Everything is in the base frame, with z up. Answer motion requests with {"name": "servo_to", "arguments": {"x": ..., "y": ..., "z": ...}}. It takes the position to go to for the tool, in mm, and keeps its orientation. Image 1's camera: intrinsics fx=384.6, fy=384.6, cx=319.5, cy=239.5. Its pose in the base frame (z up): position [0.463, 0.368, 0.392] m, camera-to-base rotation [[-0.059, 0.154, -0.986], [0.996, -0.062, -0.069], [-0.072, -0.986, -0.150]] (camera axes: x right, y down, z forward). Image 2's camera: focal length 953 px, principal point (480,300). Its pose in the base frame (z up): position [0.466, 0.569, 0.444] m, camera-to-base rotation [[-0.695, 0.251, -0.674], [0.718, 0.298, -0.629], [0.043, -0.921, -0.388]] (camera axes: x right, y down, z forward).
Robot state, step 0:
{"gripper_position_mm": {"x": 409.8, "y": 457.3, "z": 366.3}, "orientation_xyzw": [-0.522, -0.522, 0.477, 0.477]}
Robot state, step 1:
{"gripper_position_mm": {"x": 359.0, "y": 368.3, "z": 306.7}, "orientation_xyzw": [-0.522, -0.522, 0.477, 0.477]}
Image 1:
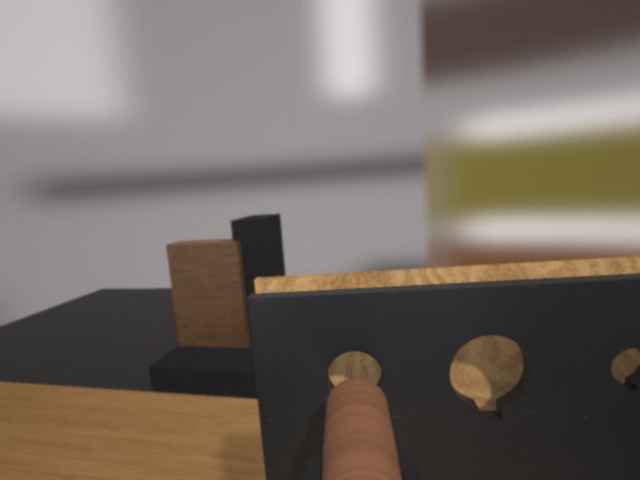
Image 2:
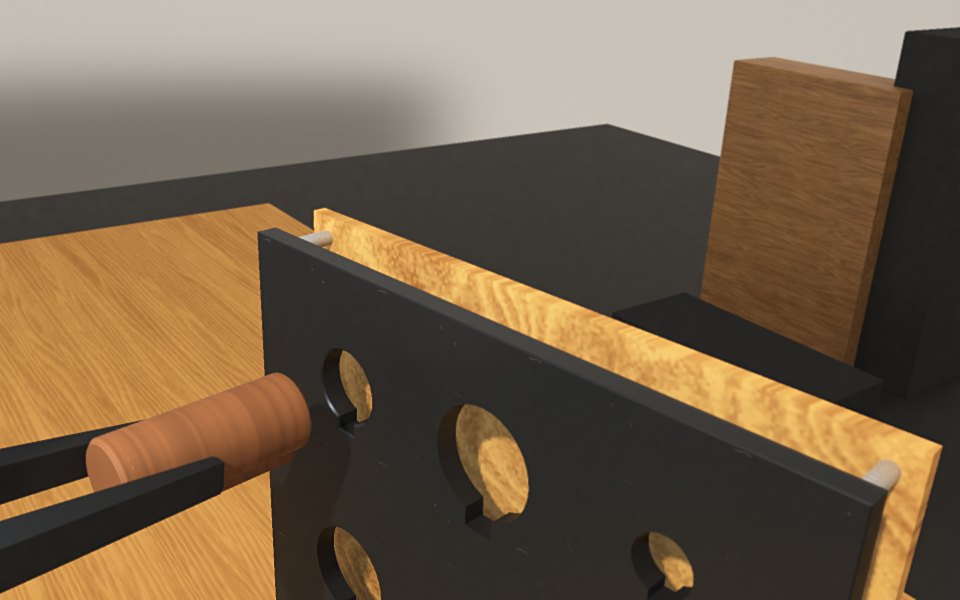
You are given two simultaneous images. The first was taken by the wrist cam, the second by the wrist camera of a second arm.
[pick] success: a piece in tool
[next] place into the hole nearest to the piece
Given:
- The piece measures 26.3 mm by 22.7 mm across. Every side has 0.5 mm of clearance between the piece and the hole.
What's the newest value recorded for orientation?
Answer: [-0.522, -0.522, 0.477, 0.477]
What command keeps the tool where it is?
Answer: {"name": "servo_to", "arguments": {"x": 359.0, "y": 368.3, "z": 306.7}}
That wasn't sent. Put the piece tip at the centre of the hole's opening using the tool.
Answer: {"name": "servo_to", "arguments": {"x": 339.1, "y": 368.3, "z": 306.6}}
